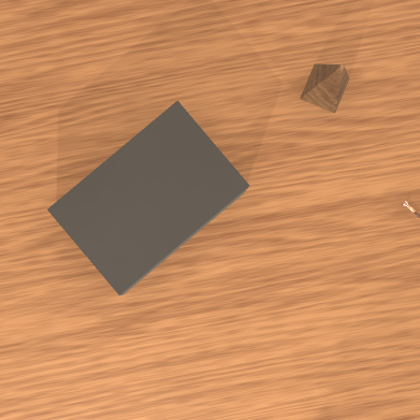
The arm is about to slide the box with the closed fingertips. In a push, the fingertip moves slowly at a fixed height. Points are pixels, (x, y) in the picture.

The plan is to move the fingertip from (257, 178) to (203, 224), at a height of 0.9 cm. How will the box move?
It slides, and turns clockwise by about 25° (seen from above).
